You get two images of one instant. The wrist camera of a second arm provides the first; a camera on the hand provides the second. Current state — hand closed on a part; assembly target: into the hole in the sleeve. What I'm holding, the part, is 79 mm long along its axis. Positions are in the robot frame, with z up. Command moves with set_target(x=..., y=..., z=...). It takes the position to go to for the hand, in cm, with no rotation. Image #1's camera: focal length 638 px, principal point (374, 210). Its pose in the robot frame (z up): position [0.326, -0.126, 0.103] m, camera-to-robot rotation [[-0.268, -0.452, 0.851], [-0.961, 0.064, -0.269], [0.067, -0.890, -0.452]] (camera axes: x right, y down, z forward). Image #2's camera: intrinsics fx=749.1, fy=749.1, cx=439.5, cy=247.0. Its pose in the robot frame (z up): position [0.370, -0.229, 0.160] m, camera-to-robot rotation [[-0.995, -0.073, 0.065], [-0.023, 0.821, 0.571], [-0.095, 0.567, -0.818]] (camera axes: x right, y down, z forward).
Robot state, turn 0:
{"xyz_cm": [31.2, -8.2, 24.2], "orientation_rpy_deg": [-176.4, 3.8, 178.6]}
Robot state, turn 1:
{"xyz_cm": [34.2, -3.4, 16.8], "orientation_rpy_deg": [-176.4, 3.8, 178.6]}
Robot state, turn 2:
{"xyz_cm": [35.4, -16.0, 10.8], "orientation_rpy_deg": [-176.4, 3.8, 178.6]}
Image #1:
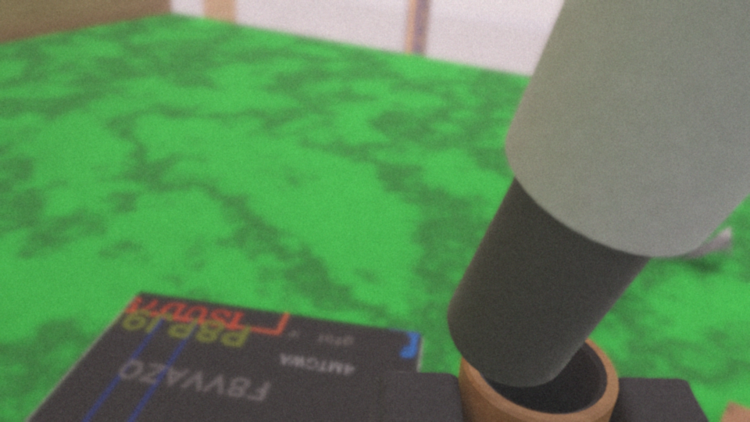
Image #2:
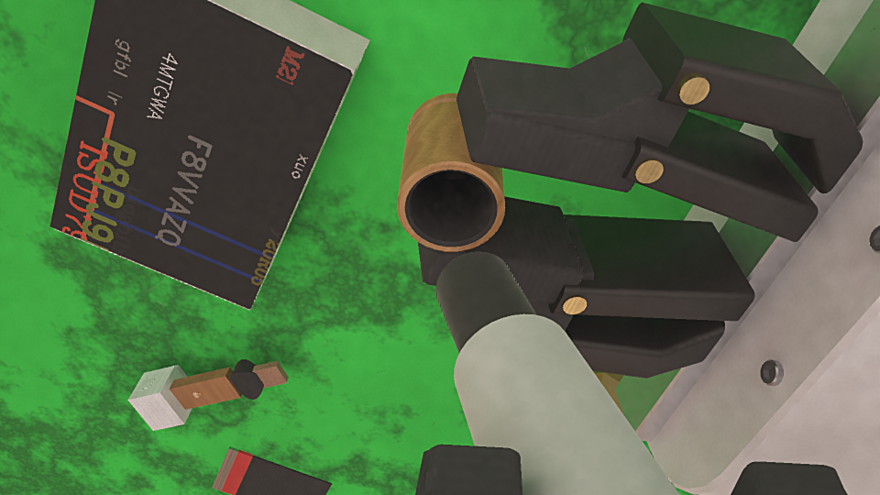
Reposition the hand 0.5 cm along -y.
set_target(x=35.4, y=-16.5, z=10.8)

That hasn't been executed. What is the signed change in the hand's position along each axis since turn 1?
[1.2, -12.6, -6.0]
